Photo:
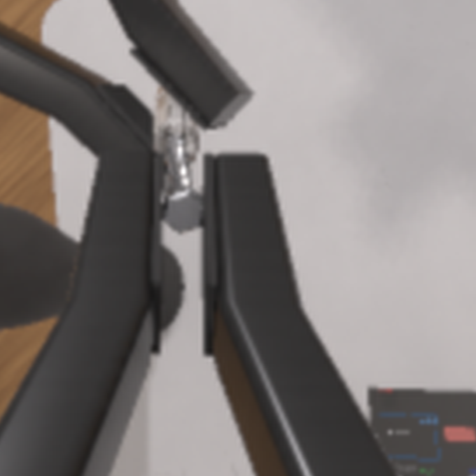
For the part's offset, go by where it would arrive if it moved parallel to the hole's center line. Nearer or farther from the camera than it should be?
nearer
